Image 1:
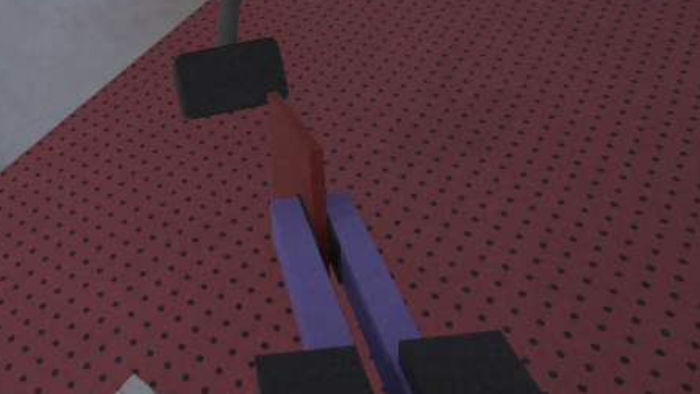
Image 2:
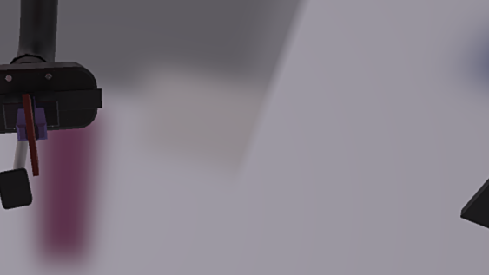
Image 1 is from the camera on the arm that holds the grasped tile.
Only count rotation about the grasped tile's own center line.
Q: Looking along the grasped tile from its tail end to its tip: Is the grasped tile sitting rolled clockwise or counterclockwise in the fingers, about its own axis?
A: clockwise
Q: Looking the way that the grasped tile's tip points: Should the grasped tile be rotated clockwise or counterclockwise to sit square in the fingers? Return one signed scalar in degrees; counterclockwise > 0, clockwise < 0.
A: 2
